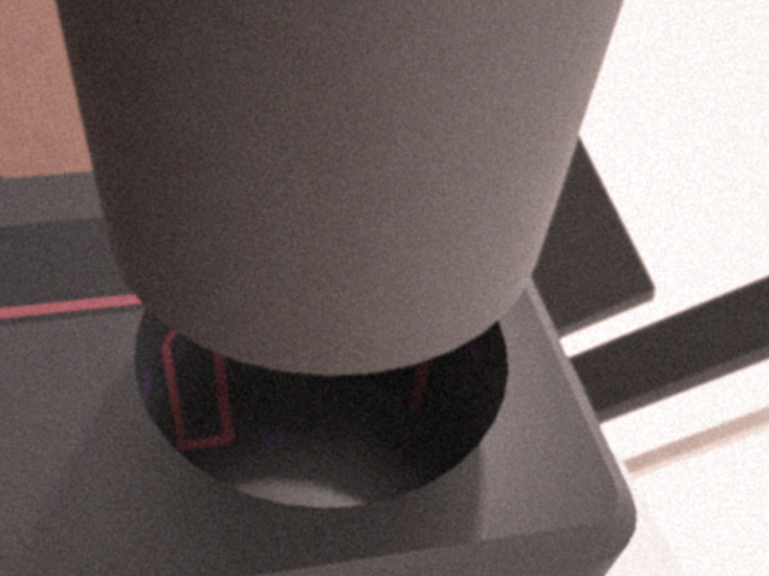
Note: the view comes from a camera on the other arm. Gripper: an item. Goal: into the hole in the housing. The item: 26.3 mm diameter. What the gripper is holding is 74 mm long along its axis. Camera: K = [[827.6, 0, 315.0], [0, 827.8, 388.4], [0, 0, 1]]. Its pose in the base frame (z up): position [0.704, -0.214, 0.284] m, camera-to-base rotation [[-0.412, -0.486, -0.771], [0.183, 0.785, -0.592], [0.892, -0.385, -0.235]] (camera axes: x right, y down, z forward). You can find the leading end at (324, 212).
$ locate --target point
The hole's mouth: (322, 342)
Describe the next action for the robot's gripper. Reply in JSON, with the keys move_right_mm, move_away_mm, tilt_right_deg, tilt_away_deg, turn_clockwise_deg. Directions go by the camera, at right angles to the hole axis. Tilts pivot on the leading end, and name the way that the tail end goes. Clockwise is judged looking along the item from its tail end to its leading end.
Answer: {"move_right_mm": 0.4, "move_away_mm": 0.3, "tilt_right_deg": 0, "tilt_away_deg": 0, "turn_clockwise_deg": 0}
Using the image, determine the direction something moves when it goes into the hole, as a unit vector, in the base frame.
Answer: [-0.89, -0.01, -0.45]
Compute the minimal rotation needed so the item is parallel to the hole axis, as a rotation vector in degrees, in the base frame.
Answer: [0, 0, 0]
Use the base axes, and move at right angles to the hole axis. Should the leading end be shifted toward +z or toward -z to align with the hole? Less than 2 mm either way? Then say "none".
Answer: none
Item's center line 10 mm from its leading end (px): (332, 64)
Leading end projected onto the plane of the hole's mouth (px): (316, 345)
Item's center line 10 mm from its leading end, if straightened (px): (332, 64)
